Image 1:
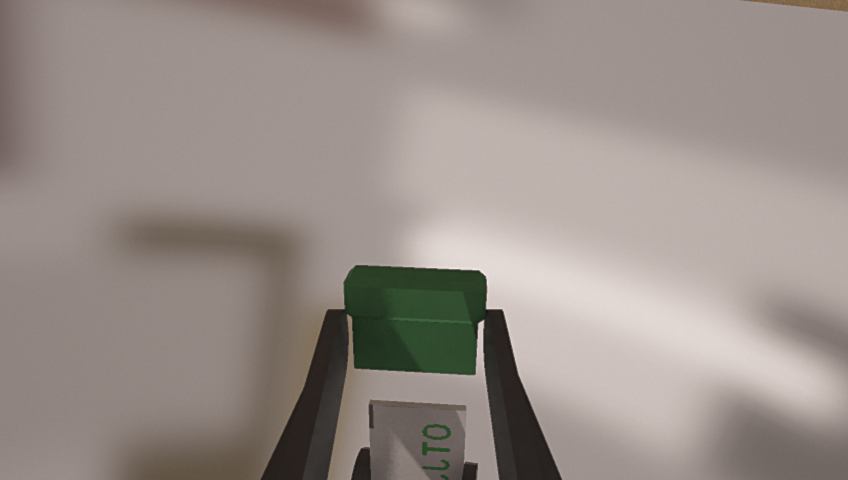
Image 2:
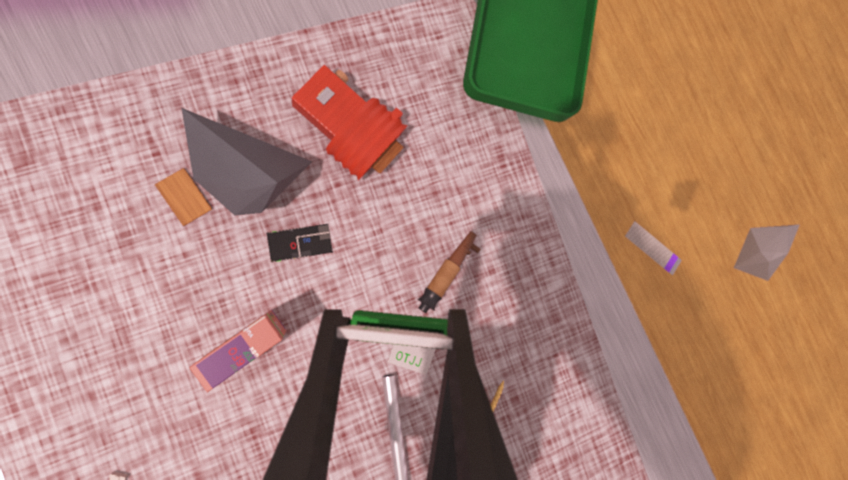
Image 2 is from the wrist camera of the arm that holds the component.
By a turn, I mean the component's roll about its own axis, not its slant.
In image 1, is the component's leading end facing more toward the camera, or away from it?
Toward
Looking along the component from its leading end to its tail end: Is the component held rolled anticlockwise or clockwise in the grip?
Anticlockwise
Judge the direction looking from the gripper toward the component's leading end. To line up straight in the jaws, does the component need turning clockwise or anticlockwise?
Anticlockwise
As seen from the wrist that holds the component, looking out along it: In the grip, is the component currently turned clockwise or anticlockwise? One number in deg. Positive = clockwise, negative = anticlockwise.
6
